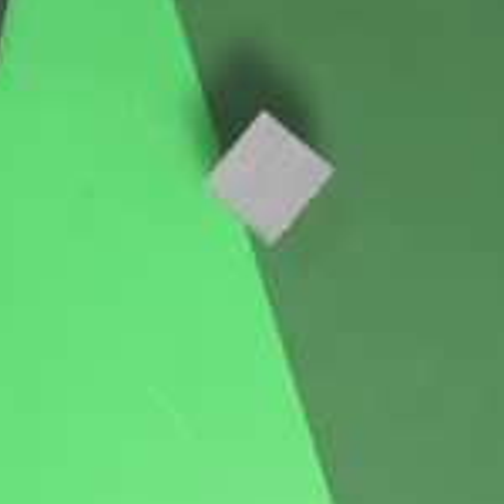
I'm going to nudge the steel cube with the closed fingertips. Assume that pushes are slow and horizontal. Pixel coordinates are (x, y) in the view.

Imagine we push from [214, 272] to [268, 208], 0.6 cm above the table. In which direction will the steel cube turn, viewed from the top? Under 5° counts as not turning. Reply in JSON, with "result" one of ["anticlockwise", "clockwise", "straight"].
{"result": "anticlockwise"}
